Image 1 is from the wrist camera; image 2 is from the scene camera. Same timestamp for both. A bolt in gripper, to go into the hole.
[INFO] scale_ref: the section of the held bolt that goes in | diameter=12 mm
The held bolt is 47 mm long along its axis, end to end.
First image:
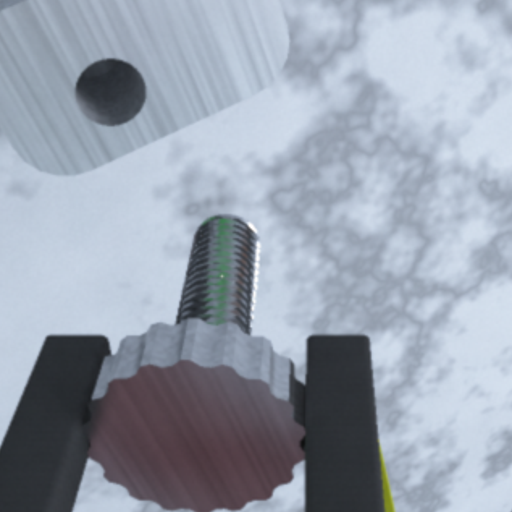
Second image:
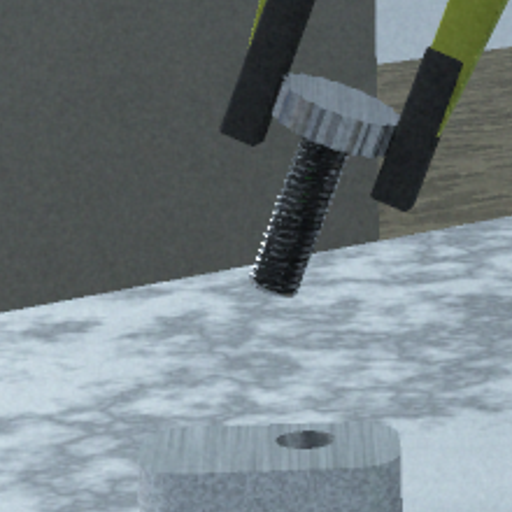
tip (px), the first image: [227, 240]
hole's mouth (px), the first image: [111, 93]
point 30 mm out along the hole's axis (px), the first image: [142, 160]
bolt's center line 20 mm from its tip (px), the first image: [216, 311]
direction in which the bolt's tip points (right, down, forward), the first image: [0.00, -0.59, 0.81]
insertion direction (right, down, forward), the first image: [-0.36, -0.53, 0.77]
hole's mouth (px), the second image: [305, 439]
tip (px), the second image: [272, 287]
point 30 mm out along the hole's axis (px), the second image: [303, 309]
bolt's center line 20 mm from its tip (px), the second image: [301, 208]
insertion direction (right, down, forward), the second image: [0.00, 0.98, 0.19]
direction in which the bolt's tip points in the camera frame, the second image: [-0.36, 0.90, 0.23]
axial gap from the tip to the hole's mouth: 30.0 mm
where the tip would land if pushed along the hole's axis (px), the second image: [275, 413]
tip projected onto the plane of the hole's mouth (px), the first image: [186, 167]

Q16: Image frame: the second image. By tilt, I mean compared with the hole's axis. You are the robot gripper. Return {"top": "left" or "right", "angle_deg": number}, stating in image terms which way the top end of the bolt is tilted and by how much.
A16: {"top": "right", "angle_deg": 21}

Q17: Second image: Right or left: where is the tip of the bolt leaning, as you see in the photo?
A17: left

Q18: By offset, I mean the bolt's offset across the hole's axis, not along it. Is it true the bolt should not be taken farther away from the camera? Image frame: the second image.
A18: Yes

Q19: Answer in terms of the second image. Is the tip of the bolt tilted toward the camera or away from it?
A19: away

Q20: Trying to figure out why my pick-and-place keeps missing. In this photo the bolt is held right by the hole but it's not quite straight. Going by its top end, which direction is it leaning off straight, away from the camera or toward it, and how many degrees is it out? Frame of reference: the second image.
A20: Toward the camera, 6°
